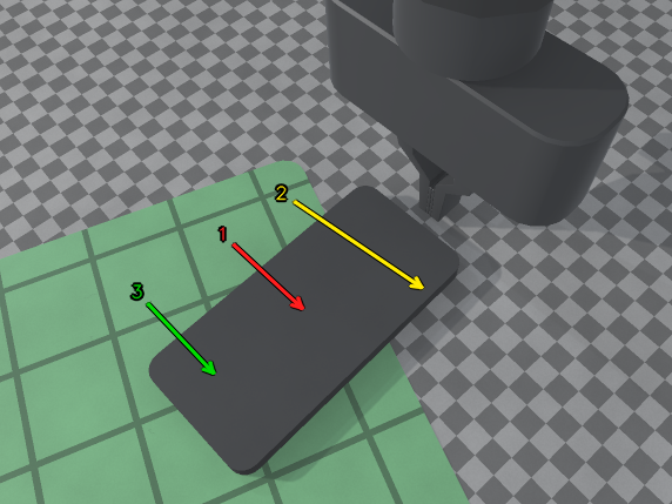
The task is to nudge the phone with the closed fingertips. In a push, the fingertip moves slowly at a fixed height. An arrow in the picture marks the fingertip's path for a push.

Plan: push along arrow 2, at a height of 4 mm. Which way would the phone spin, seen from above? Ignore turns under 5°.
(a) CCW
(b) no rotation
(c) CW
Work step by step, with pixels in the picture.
The push goes from [295, 202] to [421, 287].
In the picture, it goes mostly right.
The center of mass is at [310, 315].
The push's line passes above the center of mass.
Pushing right, above the center of mass, turns it clockwise.
Answer: c
